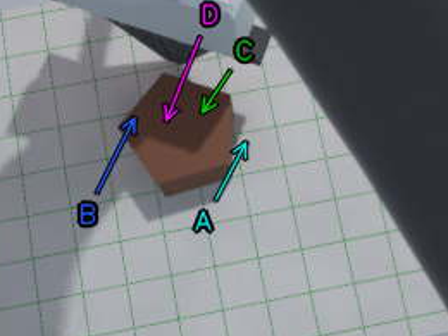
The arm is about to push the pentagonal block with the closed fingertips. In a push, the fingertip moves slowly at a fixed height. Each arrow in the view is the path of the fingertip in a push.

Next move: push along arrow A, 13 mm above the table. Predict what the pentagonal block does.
It slides, and turns counterclockwise by about 35° (seen from above).
